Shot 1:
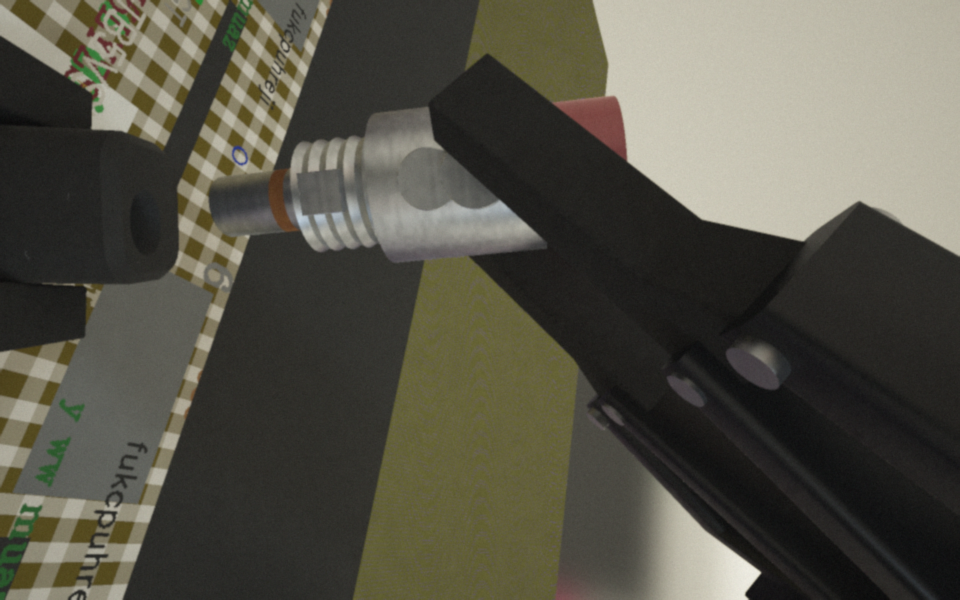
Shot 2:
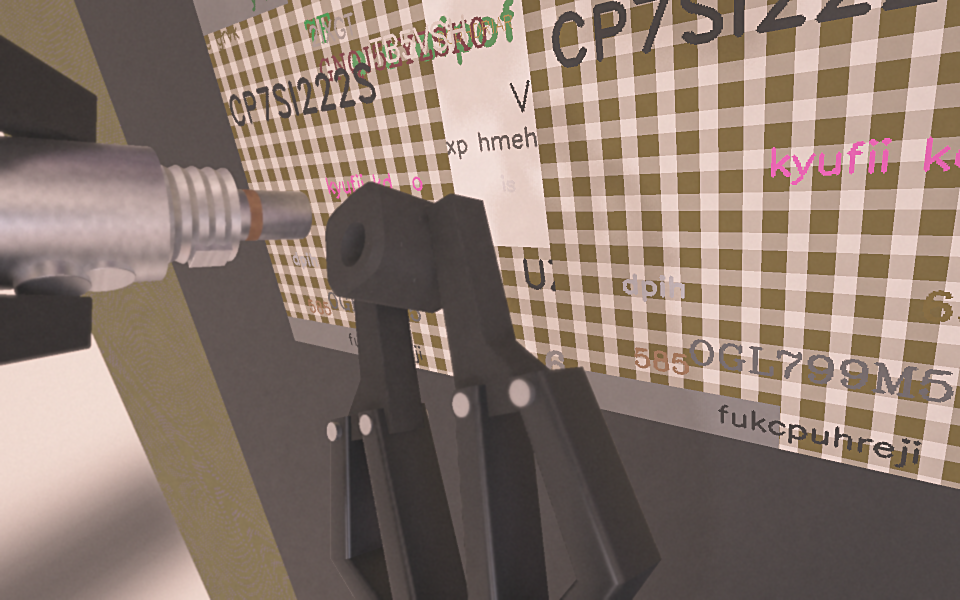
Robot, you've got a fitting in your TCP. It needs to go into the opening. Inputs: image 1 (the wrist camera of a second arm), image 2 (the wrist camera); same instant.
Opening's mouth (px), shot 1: [146, 223]
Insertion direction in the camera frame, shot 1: [-0.99, -0.01, -0.13]
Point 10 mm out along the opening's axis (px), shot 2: [307, 232]
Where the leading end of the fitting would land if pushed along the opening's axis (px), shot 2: [343, 226]
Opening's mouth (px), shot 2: [352, 244]
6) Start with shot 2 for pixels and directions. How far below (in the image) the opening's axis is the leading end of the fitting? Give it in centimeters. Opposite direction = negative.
-0.31
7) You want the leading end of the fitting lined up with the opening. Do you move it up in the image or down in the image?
Down
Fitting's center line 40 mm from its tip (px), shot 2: [56, 214]
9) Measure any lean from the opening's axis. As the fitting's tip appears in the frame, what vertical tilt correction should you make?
Tip tilted down
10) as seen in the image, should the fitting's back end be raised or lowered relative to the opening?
it should be raised.
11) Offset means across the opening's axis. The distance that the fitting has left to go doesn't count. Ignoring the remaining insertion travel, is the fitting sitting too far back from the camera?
Yes.
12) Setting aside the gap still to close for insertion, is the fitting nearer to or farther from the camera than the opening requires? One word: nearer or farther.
farther
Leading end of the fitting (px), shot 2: [302, 215]
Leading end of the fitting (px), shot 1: [225, 207]
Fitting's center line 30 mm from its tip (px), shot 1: [408, 187]
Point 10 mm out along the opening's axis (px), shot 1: [217, 224]
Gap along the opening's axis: 0.94 cm
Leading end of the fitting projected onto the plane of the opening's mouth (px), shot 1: [162, 205]
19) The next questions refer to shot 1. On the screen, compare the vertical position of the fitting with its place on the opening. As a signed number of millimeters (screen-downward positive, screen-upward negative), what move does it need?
+2.7 mm
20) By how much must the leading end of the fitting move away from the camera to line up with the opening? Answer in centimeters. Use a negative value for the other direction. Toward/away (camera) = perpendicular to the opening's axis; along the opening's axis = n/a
-0.58
